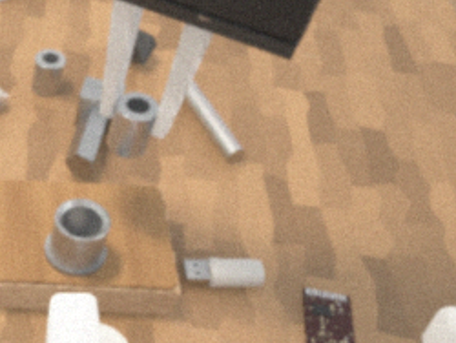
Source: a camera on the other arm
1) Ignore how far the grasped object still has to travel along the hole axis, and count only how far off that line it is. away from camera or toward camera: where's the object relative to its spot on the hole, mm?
away from camera, 32.7 mm

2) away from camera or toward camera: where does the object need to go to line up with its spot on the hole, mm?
toward camera, 32.7 mm

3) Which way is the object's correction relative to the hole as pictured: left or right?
Left
